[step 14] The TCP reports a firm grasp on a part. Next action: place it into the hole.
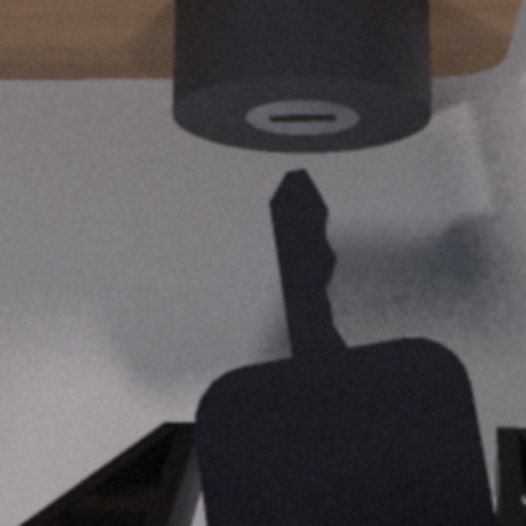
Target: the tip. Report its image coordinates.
(296, 172)
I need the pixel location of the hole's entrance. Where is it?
(302, 118)
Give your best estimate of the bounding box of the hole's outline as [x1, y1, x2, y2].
[268, 114, 336, 121]
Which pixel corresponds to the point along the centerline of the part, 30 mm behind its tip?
(341, 456)
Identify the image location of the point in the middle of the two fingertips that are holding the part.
(348, 452)
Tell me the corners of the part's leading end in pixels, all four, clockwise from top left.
(286, 171), (305, 168), (307, 173), (288, 176)
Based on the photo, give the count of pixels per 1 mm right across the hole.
8.9
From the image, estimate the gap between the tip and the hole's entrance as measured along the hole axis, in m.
0.0086 m
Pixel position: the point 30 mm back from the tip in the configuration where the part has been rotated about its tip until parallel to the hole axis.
(296, 461)
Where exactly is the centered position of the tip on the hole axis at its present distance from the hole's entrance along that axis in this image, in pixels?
(302, 192)
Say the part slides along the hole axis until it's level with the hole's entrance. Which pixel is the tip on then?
(297, 94)
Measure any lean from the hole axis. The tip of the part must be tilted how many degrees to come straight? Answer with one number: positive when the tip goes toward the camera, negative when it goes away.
+3°
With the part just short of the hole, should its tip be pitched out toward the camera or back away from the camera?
Out toward the camera
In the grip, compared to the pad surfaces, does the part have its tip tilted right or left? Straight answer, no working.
left
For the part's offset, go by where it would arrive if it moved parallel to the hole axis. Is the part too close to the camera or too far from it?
Too close
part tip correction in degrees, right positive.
9
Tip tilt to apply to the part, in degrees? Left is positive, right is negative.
-9°
